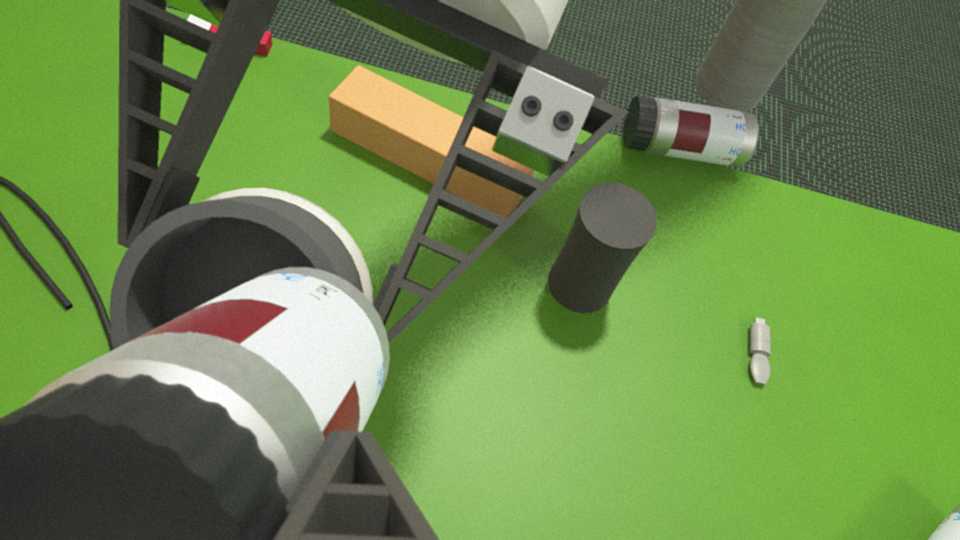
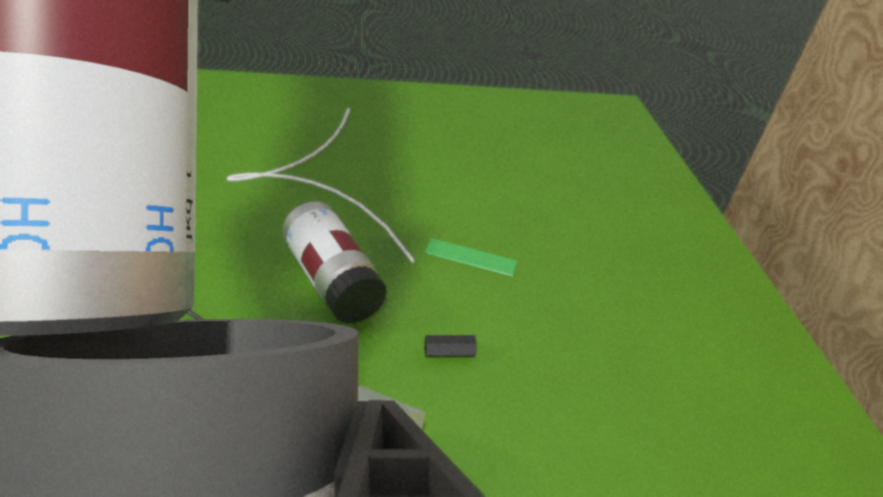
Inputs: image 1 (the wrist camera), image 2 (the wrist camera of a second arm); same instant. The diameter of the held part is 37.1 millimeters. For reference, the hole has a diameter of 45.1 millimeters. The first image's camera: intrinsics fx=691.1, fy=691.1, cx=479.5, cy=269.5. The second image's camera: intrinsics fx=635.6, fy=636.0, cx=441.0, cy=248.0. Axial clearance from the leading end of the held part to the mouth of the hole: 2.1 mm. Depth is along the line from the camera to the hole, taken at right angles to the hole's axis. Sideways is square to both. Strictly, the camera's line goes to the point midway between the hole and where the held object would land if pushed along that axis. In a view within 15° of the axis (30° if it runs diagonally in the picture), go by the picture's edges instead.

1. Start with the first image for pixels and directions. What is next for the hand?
Move the held part 16.9 mm to the left and 6.1 mm toward the top of the picture. Then slide it straight in.
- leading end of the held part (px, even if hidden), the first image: [305, 350]
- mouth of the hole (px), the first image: [228, 320]
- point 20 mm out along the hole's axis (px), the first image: [189, 345]
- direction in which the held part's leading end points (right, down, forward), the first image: [0.02, -0.16, 0.99]
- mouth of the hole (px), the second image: [184, 335]
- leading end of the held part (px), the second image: [60, 322]
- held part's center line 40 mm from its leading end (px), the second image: [64, 55]
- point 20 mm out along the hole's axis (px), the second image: [185, 203]
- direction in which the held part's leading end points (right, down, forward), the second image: [0.00, 1.00, -0.02]
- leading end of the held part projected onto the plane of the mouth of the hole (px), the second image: [60, 336]
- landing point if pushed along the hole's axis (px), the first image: [307, 348]
